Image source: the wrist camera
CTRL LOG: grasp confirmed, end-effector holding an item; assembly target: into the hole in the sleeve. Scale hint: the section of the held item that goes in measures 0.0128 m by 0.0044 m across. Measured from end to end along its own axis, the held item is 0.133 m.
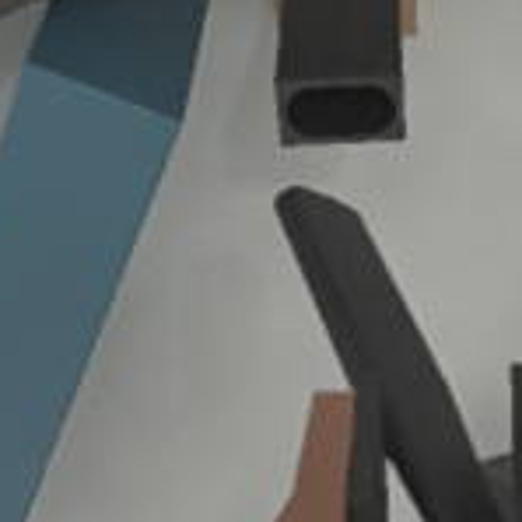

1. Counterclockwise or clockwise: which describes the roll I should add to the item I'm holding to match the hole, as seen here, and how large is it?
Counterclockwise, 30.6°.

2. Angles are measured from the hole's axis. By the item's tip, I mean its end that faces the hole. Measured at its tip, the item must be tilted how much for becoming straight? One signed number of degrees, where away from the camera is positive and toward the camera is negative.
-3.5°

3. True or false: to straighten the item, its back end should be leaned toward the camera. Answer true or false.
false

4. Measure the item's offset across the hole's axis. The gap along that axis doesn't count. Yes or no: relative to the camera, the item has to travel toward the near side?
No

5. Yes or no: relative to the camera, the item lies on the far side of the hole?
No

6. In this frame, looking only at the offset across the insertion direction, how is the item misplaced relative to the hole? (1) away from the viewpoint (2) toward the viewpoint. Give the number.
2

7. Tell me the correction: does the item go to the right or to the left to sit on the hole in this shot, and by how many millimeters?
To the right, 3.5 millimeters

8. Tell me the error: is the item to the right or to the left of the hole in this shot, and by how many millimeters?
To the left, 3.5 millimeters

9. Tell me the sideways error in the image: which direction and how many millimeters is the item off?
Left, 3.5 mm

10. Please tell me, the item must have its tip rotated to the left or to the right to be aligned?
To the right.

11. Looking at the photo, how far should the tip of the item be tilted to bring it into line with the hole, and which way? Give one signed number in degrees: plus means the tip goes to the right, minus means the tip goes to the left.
14.0°

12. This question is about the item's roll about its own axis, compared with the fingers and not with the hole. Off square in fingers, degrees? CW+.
+30.4°

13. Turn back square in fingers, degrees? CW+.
-30.4°

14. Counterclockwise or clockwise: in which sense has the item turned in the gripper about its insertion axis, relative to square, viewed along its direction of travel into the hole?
Clockwise
